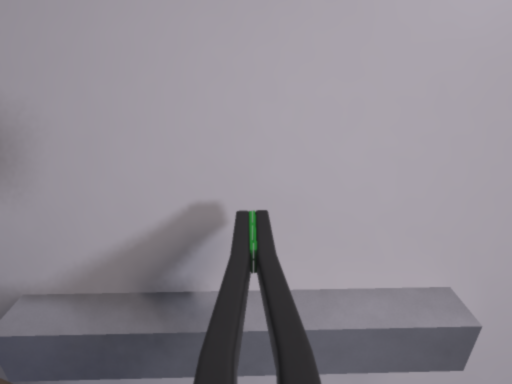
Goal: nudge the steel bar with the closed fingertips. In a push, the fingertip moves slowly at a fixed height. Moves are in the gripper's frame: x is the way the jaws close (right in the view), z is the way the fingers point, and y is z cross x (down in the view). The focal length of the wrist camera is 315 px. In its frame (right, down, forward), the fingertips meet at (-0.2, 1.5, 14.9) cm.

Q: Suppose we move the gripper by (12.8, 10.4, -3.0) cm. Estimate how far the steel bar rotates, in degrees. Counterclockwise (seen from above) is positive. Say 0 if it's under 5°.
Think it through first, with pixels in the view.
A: The push goes from (252, 222) to (460, 365).
In the view, it goes mostly right.
The center of mass is at (239, 332). Projected to the push's height, it's at (239, 348).
The push's line passes above the center of mass.
Pushing right, above the center of mass, turns it clockwise.
Answer: -14

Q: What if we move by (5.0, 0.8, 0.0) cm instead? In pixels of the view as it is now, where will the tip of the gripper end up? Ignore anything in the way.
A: (354, 231)

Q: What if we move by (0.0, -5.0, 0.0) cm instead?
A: (249, 130)

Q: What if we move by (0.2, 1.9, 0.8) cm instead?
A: (256, 236)

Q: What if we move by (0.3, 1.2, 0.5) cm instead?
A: (258, 231)
